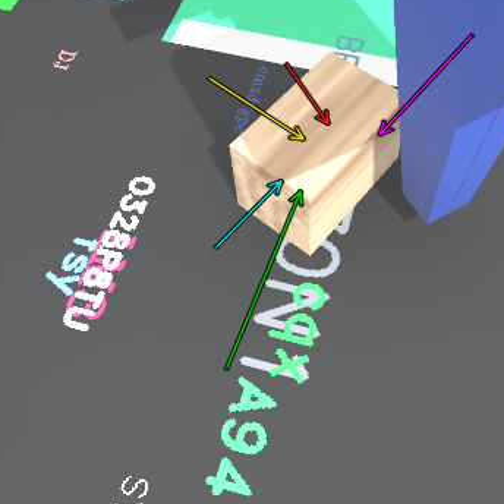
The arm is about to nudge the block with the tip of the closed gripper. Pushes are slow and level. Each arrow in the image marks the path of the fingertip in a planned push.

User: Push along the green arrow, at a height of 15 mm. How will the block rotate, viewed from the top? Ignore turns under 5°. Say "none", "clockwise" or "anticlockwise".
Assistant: none
